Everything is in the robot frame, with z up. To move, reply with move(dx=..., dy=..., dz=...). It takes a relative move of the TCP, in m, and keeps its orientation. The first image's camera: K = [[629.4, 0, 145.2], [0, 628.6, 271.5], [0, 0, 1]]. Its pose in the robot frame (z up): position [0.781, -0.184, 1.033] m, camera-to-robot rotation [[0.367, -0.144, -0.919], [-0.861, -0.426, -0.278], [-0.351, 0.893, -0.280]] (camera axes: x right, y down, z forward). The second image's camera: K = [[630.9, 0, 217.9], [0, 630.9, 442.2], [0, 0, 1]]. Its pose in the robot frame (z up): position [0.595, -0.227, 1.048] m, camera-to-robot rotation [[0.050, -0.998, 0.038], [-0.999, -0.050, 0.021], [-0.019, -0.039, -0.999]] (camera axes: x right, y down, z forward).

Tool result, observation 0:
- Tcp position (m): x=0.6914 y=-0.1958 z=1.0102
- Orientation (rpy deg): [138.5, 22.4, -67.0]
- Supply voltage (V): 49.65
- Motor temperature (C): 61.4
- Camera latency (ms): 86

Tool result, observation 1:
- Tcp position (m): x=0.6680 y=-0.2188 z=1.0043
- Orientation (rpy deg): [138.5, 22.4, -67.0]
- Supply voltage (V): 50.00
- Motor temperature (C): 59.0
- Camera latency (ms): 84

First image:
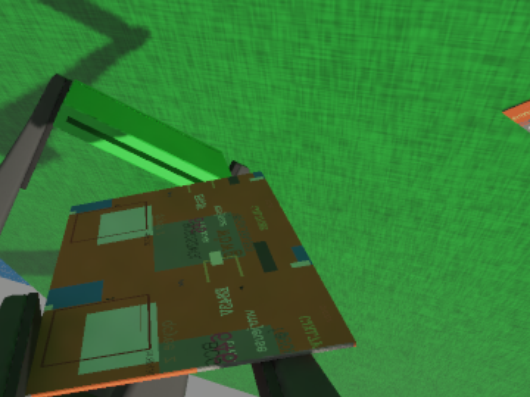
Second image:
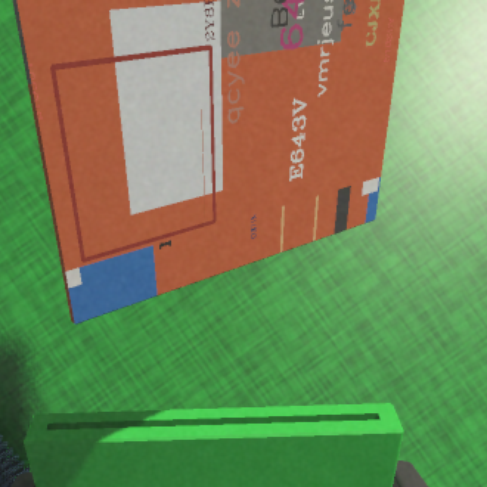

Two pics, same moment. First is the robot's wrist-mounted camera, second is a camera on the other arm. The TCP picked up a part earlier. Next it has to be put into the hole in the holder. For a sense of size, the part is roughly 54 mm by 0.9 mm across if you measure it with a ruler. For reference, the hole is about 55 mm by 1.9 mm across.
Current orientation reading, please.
[138.5, 22.4, -67.0]

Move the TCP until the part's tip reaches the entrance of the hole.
move(dx=-0.0211, dy=0.0038, dz=-0.0167)
